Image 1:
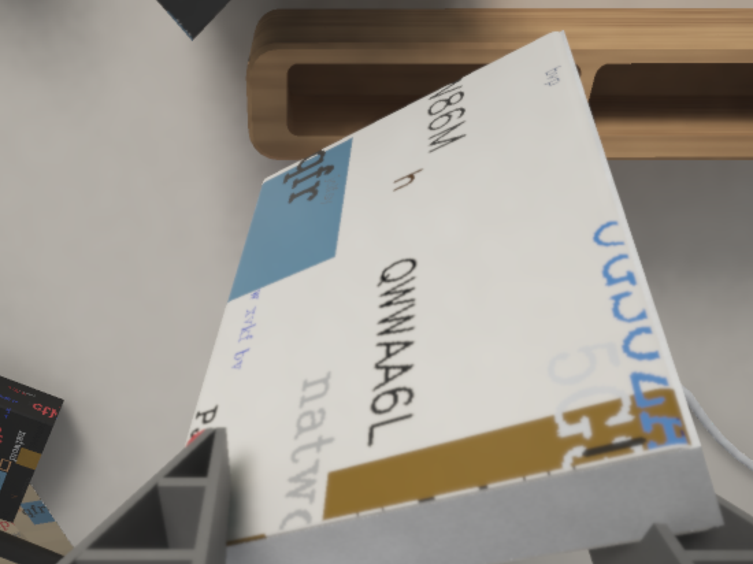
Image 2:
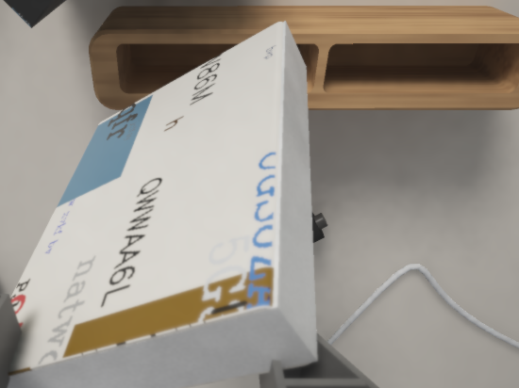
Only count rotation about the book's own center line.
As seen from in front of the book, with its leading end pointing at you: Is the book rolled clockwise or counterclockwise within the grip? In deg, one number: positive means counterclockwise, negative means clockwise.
-31.7
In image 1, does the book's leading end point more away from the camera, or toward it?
Away
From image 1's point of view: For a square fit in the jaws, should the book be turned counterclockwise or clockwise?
Clockwise
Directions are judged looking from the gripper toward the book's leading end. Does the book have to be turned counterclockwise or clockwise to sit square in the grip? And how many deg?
Clockwise, 31.7°
